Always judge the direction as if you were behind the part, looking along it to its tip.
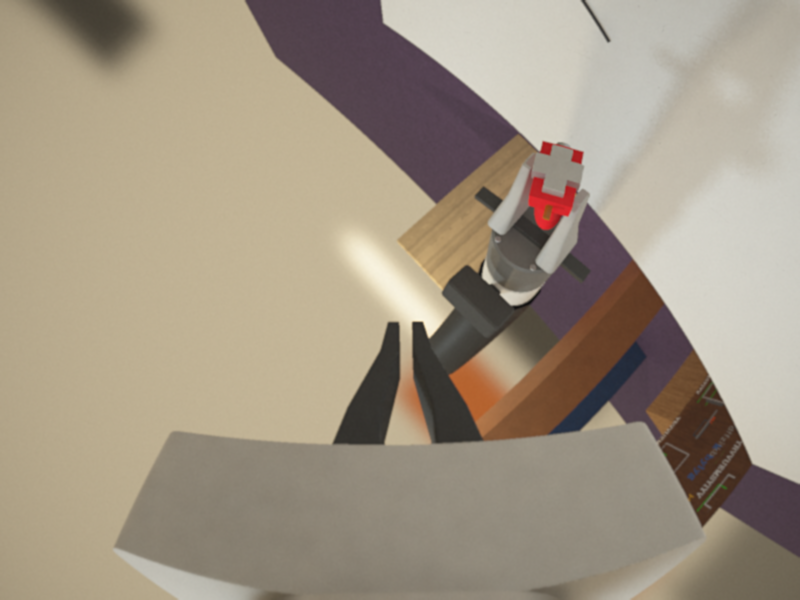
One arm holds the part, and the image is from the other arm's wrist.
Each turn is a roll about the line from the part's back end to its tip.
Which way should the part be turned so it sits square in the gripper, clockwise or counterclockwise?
counterclockwise
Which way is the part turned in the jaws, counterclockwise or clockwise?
clockwise
